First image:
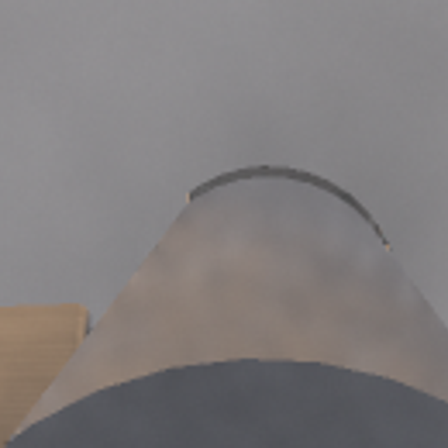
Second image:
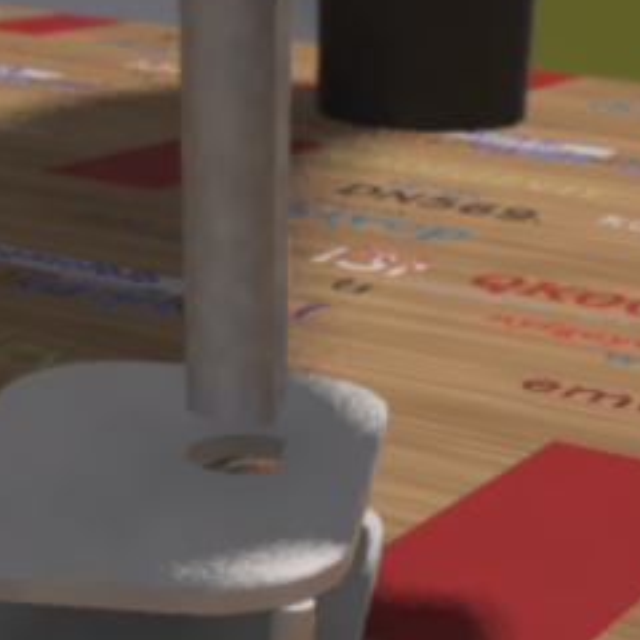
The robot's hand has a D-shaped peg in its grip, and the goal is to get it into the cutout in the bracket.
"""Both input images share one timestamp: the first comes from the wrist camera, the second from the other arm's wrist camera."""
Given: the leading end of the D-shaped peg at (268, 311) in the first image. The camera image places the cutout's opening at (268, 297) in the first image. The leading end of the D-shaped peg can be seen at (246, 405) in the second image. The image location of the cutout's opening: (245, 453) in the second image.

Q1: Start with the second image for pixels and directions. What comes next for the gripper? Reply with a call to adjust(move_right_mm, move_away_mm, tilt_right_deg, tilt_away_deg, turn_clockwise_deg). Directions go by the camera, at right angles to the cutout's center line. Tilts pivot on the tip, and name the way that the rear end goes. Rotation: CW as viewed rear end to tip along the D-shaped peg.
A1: adjust(-0.1, -0.1, 0, 0, 0)
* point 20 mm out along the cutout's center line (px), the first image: (269, 335)
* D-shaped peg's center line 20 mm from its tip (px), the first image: (267, 354)
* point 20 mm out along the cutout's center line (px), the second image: (245, 302)
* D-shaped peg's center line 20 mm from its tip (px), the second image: (246, 250)
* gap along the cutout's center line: 7 mm
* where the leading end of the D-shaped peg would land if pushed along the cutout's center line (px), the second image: (246, 453)
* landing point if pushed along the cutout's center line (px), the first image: (267, 300)
